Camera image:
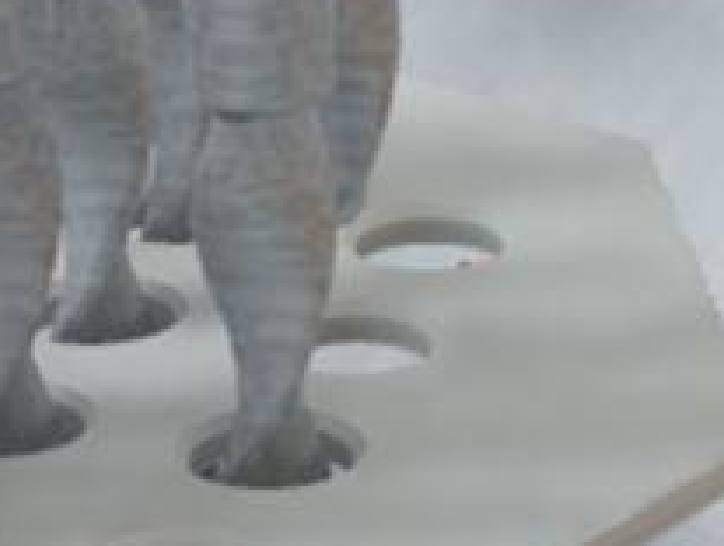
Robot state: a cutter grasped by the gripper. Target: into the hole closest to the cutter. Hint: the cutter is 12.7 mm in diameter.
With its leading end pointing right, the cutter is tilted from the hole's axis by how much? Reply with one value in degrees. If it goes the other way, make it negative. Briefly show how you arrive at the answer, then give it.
Leading end at (334, 203)
10 mm back along its center line: (331, 100)
If it were straight, that would be at (331, 100)
The difference has a component of 0.0 px left
At about 11.17 px/mm, that's 0.0 / 11.17 = 0.0 mm
Its rear end leans asin(0.0 / 10) = 0° that way
=> 0
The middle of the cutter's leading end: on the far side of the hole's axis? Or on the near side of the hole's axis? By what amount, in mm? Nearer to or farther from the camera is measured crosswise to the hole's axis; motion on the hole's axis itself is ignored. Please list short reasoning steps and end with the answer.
Leading end at (334, 203), hole at (353, 336)
Gap along the axis ≈ 14.7 mm
Pushed straight in, it lands at (337, 352)
Its miss has a component of 15.9 px to the near side
Scale that way ≈ 4.4 px/mm
Offset = 15.9 / 4.4 = 3.6 mm
=> 3.6 mm to the near side
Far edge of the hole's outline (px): (352, 305)
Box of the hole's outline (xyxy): [275, 305, 432, 368]
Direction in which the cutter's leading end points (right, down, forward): [0.02, 0.90, 0.44]
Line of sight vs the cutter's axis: 68°
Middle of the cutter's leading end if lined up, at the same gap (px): (350, 188)
